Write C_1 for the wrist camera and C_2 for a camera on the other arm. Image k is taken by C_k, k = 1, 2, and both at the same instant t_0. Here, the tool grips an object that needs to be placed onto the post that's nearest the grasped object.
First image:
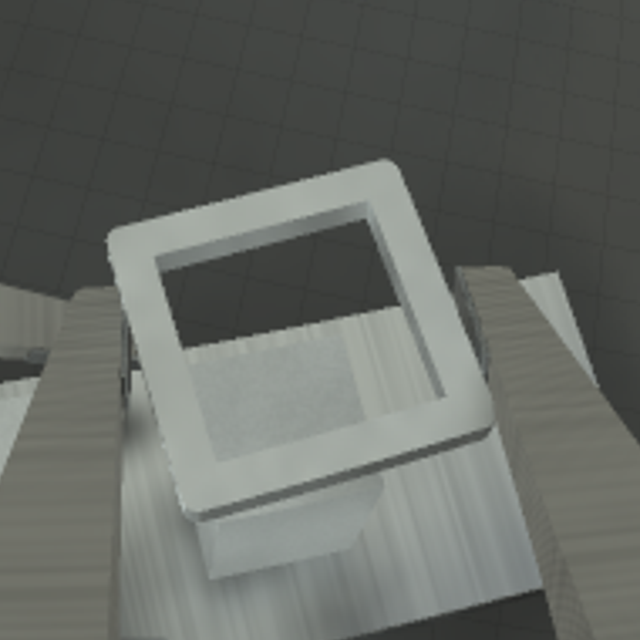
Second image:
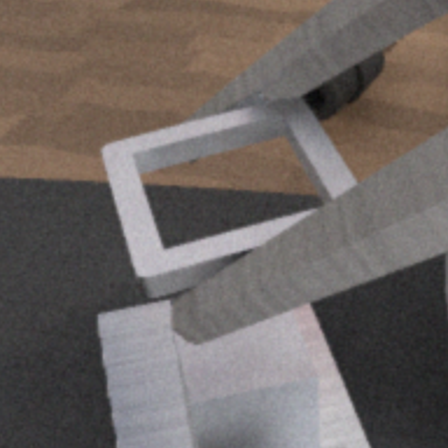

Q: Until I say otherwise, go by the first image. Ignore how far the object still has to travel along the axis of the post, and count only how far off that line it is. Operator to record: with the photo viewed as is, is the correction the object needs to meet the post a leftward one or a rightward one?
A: Rightward

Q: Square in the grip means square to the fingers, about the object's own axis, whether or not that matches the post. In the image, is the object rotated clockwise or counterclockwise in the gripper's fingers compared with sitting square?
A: counterclockwise

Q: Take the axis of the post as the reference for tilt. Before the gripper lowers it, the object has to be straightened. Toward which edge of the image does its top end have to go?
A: Right

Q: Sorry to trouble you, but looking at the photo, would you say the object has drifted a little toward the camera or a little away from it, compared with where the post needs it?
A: toward

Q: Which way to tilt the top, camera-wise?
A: Toward the camera.

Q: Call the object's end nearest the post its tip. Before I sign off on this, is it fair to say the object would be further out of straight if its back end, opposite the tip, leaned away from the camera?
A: Yes

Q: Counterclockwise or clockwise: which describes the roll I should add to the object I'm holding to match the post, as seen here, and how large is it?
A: Clockwise, 3°.

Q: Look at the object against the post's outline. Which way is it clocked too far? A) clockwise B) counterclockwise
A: B

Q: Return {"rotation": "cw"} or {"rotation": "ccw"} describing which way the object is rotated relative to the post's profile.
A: {"rotation": "ccw"}
